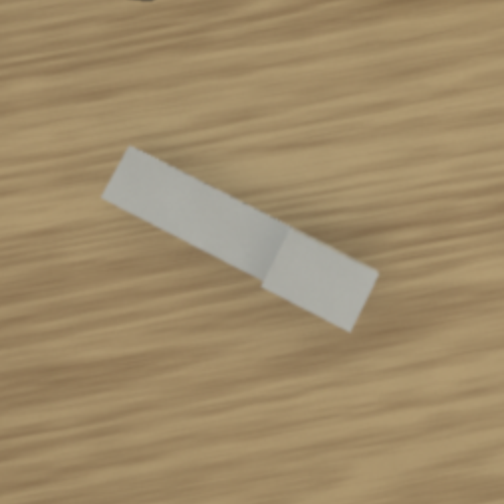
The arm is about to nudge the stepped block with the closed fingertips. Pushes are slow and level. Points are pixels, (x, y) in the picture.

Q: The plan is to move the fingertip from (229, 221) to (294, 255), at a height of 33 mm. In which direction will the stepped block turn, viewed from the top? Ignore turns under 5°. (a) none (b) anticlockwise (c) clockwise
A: a
